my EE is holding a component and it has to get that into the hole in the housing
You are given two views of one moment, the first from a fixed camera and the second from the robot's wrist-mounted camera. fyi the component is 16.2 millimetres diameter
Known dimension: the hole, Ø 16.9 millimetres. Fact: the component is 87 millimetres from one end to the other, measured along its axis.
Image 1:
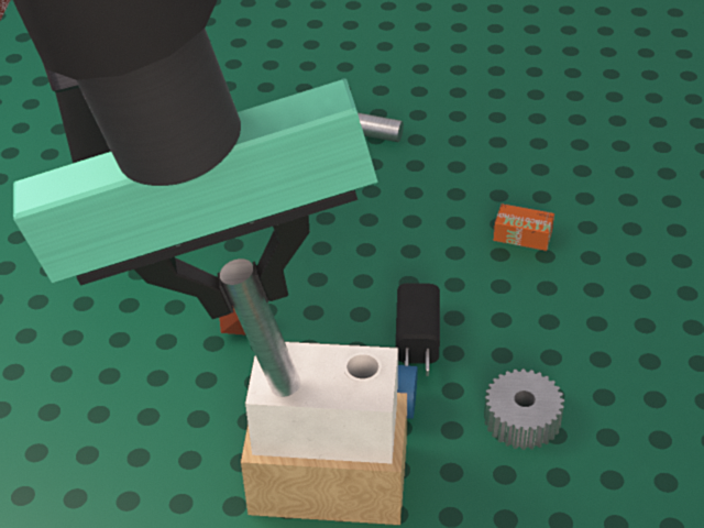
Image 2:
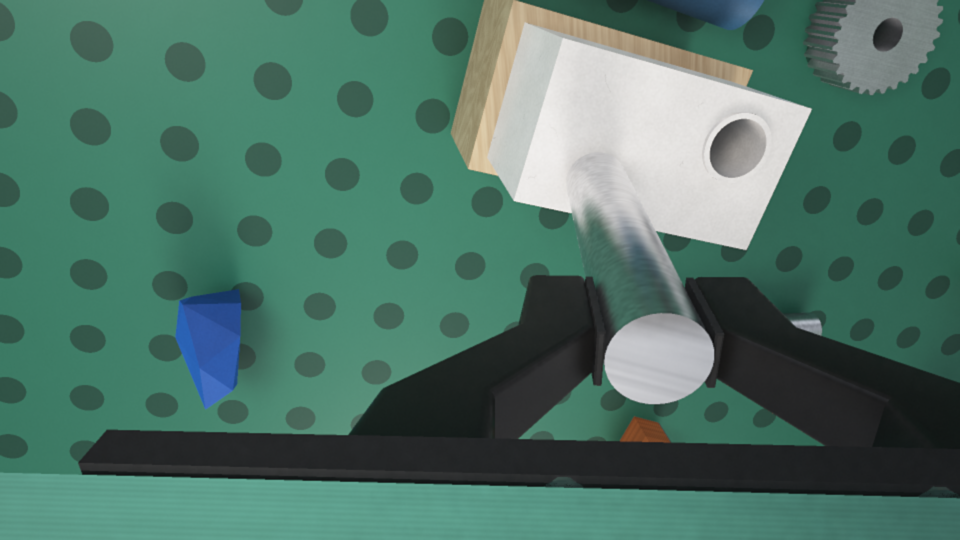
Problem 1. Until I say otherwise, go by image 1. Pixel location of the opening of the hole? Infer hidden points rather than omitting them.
(362, 366)

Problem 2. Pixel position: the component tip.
(285, 384)

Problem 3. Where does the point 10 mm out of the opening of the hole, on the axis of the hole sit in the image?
(362, 353)

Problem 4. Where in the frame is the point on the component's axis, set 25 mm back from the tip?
(272, 354)

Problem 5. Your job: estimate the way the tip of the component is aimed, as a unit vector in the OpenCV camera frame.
[0.23, 0.67, 0.70]

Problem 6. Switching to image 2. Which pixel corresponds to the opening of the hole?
(738, 148)

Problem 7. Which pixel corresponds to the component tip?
(596, 181)

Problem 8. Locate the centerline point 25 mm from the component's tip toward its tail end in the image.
(607, 214)

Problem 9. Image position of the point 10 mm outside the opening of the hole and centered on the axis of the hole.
(757, 158)

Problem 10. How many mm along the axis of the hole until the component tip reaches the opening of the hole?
3 mm

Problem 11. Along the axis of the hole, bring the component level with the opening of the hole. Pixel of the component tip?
(592, 178)

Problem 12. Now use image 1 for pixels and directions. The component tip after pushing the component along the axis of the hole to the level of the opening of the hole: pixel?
(286, 387)

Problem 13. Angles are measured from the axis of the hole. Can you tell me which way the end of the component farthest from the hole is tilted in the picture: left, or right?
Left

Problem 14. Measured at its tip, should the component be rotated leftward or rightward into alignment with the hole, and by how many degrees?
Leftward, 12°

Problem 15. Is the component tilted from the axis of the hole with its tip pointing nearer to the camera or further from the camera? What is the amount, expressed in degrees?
Further, 1 deg

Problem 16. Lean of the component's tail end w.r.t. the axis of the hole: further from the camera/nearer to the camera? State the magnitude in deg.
Nearer, 1 deg

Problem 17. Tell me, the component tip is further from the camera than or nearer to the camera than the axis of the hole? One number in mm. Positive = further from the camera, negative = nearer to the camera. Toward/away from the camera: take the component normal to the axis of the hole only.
-11

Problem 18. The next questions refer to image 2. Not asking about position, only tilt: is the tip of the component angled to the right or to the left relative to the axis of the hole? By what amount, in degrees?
Right, 12 deg

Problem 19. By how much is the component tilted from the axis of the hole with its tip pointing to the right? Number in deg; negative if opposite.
+12

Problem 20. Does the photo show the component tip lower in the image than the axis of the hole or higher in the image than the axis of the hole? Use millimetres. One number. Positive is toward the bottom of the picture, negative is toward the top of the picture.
+7

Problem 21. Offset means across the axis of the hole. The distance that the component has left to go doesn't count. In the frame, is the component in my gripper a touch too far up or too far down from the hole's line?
down
